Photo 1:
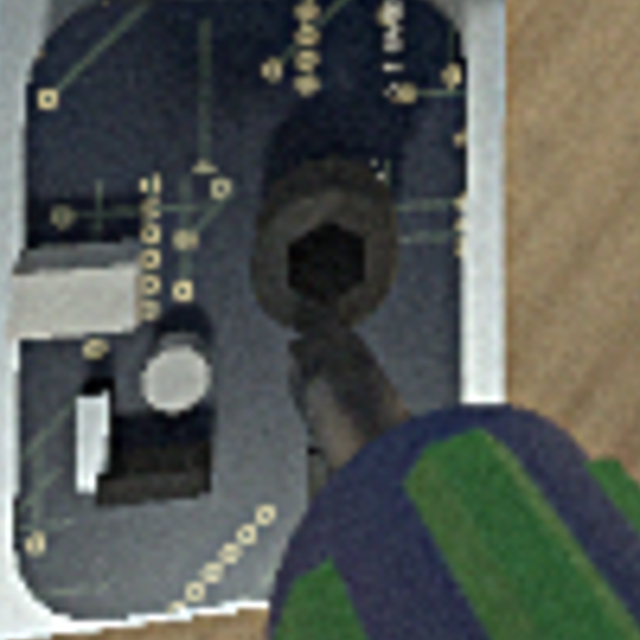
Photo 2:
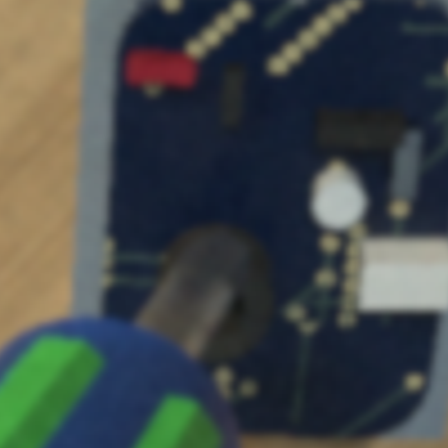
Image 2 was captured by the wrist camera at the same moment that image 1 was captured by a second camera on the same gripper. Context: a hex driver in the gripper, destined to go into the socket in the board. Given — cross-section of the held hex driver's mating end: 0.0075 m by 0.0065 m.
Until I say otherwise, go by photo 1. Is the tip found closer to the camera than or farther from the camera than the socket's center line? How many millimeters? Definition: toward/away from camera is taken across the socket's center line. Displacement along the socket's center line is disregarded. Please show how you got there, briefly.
Photo 1: tip at (322, 356), socket at (326, 262)
Photo 2: tip at (219, 257), socket at (212, 313)
Let g be the gap along the axis, d the offset away from photo 1's camera, and s the offset to the right in photo 1
s ≈ -0.1 mm
In photo 1 it looks 8.0 mm out along the axis: 0.32 g + 0.95 d = 8.0
In photo 2 it looks -6.3 mm out along the axis: 0.46 g - 0.89 d - 0.03 s = -6.3
Solving: g = 1.6 mm, d = 7.9 mm
Final answer: Farther, 7.9 mm
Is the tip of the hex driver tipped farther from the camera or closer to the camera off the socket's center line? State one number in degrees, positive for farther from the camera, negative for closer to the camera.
0
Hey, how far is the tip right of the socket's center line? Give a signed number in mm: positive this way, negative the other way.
-0.1
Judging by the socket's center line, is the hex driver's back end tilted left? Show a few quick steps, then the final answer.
Tip at (322, 356)
30 mm back along its center line: (406, 510)
If it were straight, that would be at (316, 521)
The difference has a component of 90.7 px right
At about 13.9 px/mm, that's 90.7 / 13.9 = 6.5 mm
Its back end leans asin(6.5 / 30) = 13° that way, so its tip points left
Final answer: No
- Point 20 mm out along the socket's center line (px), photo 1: (323, 348)
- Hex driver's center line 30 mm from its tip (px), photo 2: (140, 382)
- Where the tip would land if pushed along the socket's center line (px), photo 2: (220, 251)
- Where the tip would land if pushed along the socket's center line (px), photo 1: (322, 349)
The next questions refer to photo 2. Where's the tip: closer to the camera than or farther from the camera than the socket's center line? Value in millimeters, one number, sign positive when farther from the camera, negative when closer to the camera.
-7.9
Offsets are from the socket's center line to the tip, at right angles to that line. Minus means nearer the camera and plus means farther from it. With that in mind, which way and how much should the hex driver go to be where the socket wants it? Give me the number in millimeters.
+7.9 mm
